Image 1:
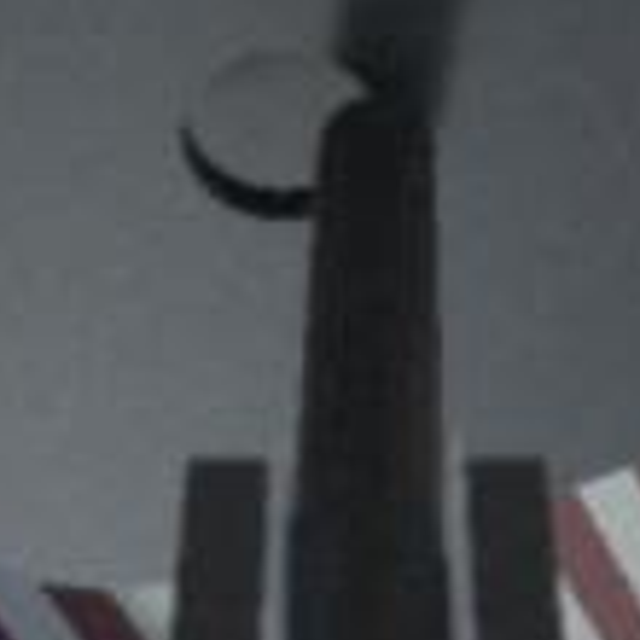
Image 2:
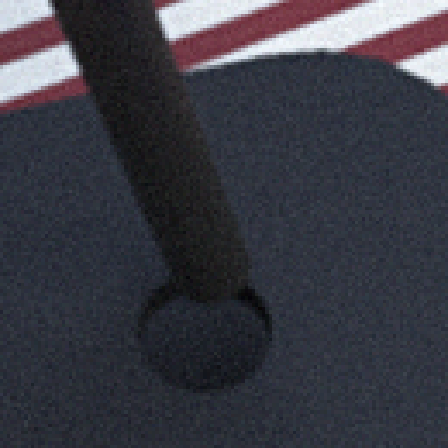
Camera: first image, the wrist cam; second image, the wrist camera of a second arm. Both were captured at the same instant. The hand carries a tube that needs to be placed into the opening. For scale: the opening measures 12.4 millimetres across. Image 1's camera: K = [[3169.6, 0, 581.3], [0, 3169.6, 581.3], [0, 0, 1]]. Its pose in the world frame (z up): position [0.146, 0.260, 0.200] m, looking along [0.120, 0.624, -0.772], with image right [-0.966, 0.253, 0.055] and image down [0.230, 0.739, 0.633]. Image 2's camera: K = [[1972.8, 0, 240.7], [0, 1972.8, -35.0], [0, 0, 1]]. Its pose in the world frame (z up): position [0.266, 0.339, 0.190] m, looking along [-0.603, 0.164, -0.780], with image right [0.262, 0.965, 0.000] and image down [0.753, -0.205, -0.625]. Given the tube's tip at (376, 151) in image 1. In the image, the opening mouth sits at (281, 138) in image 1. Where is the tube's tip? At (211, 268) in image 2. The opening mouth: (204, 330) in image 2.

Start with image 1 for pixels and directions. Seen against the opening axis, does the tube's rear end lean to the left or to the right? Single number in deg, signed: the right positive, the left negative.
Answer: -1

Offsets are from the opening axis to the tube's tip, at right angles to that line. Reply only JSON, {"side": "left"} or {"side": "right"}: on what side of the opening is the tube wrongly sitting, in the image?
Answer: {"side": "right"}

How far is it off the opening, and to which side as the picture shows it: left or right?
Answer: 5.9 mm to the right

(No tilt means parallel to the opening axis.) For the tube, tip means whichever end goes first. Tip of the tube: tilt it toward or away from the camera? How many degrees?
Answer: Toward, 11°

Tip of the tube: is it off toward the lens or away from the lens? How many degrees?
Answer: Away from the lens, 11°
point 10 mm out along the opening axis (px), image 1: (278, 225)
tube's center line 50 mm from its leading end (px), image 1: (369, 516)
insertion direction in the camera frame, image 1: [-0.06, -0.63, 0.77]
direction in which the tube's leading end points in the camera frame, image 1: [-0.05, -0.47, 0.88]
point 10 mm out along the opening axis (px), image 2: (202, 274)
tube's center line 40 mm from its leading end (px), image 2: (106, 12)
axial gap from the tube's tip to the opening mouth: 0.9 mm
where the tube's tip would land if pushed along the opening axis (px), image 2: (211, 273)
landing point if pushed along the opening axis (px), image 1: (376, 144)

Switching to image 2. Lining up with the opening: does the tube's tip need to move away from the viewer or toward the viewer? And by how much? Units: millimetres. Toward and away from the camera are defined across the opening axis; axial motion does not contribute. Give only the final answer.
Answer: toward, 5.9 mm
